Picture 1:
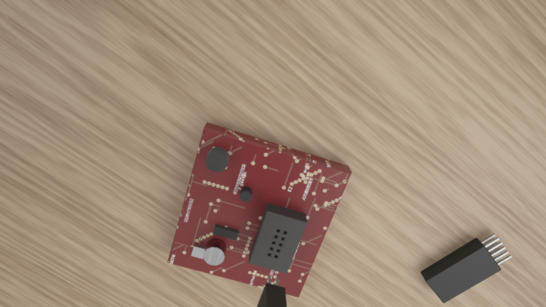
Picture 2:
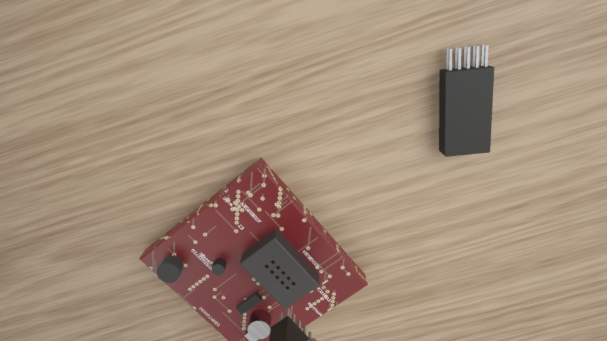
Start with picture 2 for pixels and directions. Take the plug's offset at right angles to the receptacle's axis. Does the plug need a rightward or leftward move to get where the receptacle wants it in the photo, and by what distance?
Leftward, 5.5 mm
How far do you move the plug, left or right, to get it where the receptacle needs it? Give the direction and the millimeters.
5.5 mm left
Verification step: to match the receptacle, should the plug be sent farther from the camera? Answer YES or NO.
NO
